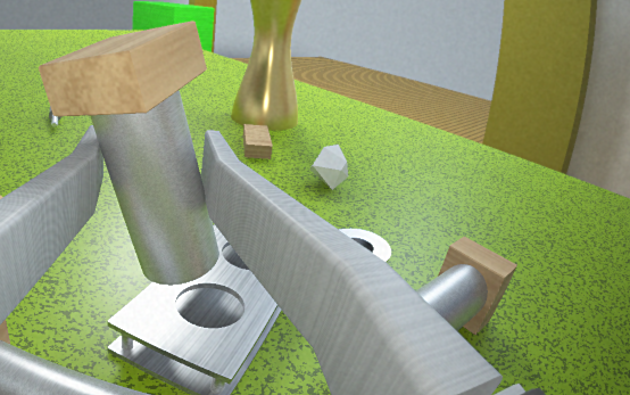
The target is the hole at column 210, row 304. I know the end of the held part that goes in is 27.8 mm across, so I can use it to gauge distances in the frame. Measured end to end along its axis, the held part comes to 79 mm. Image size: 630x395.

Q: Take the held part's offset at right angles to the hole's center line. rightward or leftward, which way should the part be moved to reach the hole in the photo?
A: rightward
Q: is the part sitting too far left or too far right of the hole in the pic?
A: too far left
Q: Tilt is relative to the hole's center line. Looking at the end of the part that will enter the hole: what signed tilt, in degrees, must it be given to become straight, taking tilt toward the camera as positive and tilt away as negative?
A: 3.7°
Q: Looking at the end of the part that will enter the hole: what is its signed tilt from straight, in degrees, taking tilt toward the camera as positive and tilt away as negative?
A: -3.7°
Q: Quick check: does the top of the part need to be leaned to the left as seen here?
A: No.
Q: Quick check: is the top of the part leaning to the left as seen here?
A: Yes.
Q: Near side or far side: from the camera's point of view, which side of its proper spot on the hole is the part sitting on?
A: Near side
